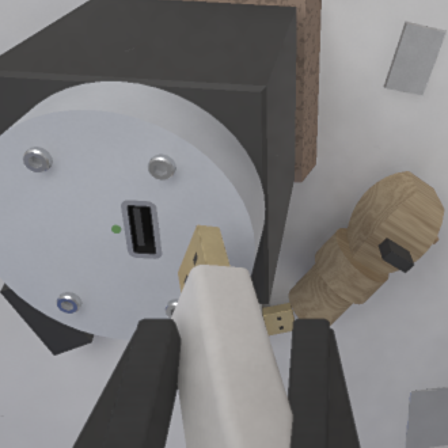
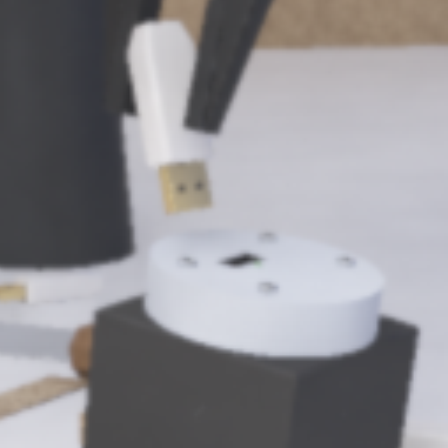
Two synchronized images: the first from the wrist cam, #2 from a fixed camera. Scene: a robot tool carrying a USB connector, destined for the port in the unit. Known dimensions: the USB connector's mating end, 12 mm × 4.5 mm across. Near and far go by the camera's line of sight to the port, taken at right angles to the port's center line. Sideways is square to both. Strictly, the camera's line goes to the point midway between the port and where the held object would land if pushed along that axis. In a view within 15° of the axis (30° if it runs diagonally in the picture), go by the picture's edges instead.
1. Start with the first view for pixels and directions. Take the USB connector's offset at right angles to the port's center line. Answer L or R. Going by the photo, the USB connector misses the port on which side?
R

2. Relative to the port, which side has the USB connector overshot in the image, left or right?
Right

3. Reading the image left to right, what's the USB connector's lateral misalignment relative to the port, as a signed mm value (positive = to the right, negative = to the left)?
+12 mm

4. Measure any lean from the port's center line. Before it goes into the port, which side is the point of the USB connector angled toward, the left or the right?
It's angled toward the left.

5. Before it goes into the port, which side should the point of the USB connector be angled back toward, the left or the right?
It should be angled back toward the right.

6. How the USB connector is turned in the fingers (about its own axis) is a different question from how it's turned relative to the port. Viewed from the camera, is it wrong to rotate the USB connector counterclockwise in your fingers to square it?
No

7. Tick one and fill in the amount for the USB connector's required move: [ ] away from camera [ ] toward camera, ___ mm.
Away from camera, 10 mm

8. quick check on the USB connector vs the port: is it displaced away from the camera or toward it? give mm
toward the camera, 10 mm

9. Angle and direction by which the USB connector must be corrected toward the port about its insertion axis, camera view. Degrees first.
21.8° counterclockwise
